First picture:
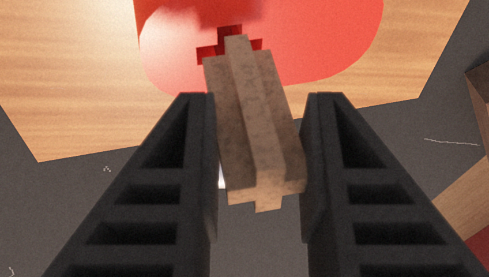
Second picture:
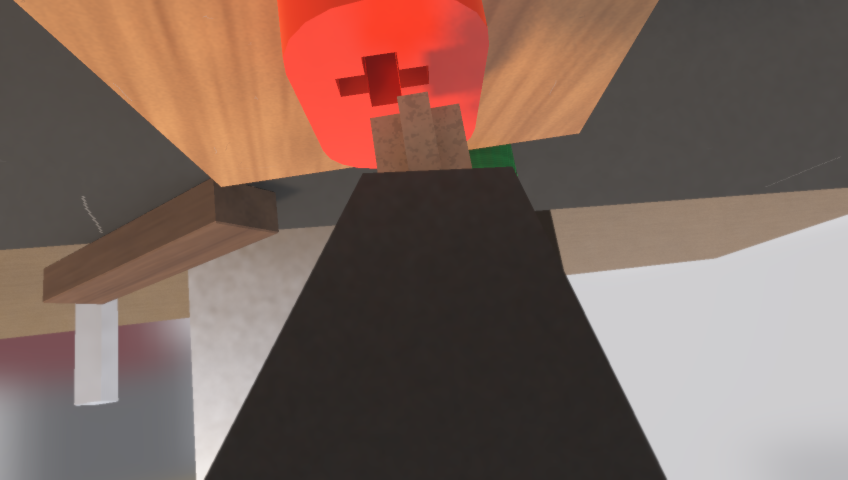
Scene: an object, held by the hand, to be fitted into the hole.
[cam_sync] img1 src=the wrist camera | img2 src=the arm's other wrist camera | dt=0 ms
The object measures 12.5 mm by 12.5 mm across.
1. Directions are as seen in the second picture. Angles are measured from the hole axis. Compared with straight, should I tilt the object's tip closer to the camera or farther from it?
Closer to the camera.

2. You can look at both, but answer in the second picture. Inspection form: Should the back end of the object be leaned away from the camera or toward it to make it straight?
The back end should be leaned 2° away from the camera.

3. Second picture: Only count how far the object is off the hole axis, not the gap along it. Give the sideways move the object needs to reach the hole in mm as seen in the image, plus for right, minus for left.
-3.7 mm

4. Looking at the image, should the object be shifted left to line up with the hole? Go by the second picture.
Yes

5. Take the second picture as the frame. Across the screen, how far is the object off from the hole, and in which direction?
3.7 mm to the right

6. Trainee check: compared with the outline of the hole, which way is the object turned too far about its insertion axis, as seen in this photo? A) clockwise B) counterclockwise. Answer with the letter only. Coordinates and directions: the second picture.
B

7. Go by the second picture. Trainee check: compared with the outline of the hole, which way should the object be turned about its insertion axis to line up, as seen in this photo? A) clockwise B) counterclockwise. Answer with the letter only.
A

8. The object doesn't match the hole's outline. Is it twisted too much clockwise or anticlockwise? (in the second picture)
anticlockwise
